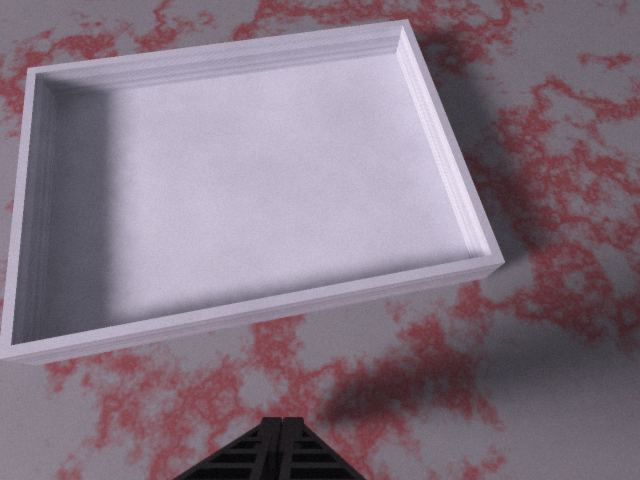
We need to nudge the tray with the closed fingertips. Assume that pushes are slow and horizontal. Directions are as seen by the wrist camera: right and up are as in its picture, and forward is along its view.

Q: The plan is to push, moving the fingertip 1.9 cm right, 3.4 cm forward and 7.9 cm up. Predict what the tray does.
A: It slides, and turns counterclockwise by about 20° (seen from above).
